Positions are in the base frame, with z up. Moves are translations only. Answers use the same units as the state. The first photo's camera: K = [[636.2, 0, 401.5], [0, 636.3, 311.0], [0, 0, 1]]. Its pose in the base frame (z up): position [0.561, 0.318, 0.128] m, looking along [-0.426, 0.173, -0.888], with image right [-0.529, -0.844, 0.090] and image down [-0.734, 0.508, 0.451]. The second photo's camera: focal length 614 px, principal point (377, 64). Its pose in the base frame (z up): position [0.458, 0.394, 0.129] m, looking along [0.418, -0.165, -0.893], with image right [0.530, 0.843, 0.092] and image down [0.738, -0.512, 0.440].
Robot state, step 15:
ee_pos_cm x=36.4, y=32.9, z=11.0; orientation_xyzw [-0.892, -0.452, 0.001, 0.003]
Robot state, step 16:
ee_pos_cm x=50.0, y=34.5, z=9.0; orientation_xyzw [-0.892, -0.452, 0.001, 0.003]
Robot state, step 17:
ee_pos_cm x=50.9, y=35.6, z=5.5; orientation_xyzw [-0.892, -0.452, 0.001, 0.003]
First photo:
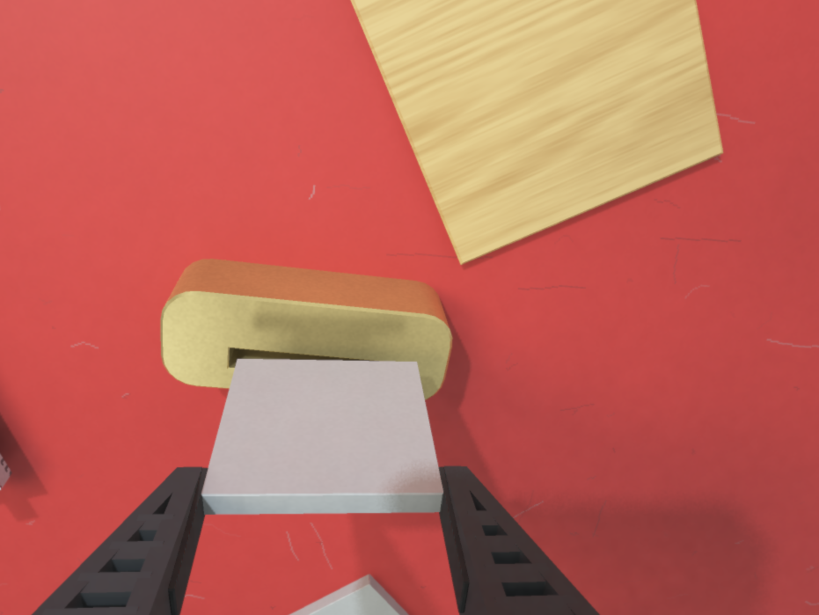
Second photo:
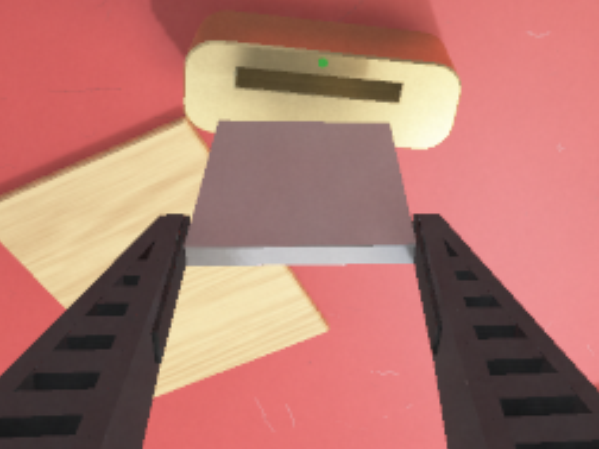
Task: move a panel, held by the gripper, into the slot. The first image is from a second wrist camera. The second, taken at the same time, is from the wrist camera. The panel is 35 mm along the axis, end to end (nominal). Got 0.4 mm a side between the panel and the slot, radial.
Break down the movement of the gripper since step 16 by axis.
x=0.9, y=1.1, z=-3.5
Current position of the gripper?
x=50.9, y=35.6, z=5.5
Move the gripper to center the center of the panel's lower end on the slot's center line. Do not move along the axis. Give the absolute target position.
x=50.7, y=36.1, z=5.5
